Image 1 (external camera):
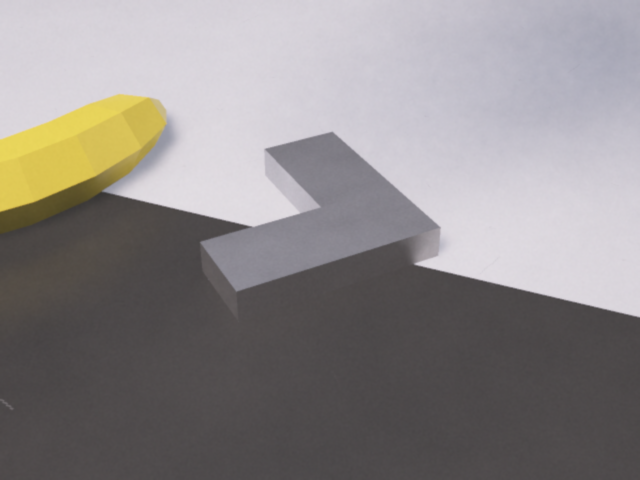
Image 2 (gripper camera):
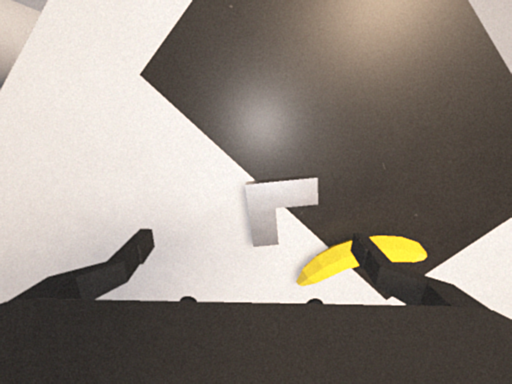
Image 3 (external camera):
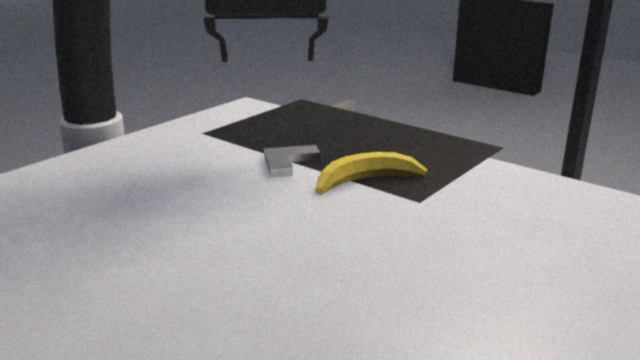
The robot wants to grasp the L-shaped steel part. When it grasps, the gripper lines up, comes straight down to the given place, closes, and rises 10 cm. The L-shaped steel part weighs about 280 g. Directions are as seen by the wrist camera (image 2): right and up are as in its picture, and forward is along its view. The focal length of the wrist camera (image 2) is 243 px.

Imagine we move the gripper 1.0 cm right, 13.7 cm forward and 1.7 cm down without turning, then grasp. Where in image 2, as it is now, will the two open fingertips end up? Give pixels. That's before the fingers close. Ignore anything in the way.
(216, 229) and (310, 231)

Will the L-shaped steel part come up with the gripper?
Yes.

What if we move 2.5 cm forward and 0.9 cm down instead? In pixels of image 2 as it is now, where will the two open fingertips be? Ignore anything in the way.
(171, 244) and (335, 248)

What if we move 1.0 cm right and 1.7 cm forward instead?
(183, 232) and (357, 235)

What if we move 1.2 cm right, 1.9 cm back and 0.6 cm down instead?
(161, 260) and (395, 264)

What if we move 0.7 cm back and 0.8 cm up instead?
(148, 223) and (356, 228)

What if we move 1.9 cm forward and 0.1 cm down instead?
(167, 233) and (339, 237)

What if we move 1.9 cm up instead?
(153, 200) and (351, 204)
